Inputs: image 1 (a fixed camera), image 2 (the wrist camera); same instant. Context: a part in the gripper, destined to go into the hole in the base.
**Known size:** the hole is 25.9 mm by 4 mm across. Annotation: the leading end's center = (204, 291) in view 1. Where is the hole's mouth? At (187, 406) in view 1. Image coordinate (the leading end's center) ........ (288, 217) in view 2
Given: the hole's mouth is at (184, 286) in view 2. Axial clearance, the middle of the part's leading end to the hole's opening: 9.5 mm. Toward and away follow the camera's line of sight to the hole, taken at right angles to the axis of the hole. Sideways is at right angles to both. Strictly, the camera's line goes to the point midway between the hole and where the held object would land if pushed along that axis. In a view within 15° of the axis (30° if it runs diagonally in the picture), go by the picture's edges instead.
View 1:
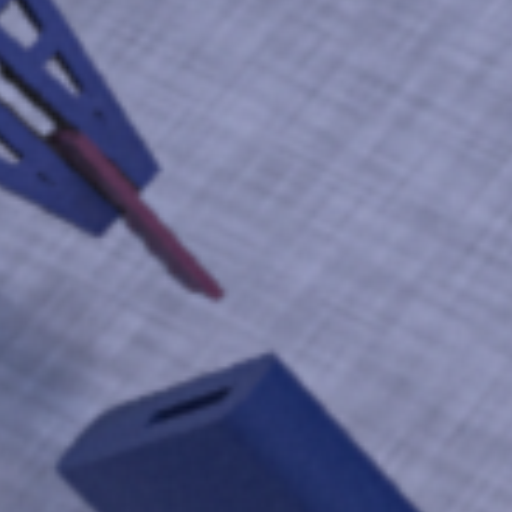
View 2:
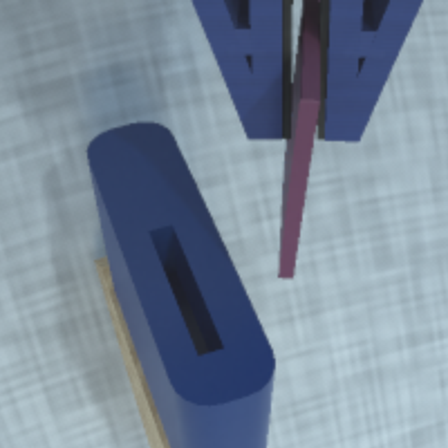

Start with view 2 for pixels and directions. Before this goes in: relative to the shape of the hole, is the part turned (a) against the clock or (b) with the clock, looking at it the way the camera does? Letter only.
b
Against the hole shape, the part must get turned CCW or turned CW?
CCW
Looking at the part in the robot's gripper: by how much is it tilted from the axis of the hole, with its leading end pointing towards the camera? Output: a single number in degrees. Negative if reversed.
0
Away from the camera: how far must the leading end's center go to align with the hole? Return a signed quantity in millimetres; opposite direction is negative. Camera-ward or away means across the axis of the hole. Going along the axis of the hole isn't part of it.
-5.9
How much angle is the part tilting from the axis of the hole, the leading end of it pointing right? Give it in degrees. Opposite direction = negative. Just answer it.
-1
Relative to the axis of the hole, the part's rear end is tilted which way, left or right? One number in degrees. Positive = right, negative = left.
1
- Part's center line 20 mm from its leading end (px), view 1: (117, 194)
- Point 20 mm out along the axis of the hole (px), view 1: (99, 312)
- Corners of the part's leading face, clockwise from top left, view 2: (283, 162), (297, 163), (293, 280), (278, 278)
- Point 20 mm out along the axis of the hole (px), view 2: (177, 196)
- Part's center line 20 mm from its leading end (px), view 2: (301, 115)
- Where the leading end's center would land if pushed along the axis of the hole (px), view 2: (284, 257)
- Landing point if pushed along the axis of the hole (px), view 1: (245, 335)
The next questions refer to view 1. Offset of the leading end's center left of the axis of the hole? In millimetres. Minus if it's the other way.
-14.2
